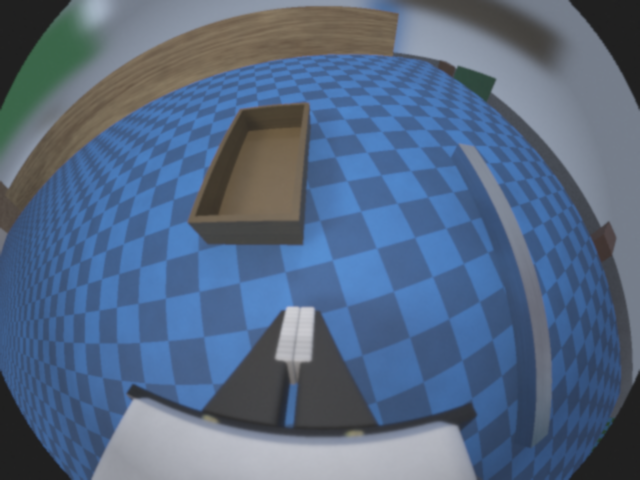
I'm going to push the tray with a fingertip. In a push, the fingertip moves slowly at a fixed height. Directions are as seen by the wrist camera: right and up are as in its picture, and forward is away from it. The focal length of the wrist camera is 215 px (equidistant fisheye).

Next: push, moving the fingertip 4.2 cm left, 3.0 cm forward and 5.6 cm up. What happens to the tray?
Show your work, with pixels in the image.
The push goes from (301, 320) to (237, 210).
In the image, it goes mostly up.
The center of mass is at (263, 163).
The push's line passes left of the center of mass.
Pushing up, left of the center of mass, turns it clockwise.
Answer: It slides, and turns clockwise by about 10° (seen from above).

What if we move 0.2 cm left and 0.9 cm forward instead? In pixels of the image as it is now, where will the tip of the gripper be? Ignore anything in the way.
(298, 313)

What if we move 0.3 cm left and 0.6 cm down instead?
(296, 331)
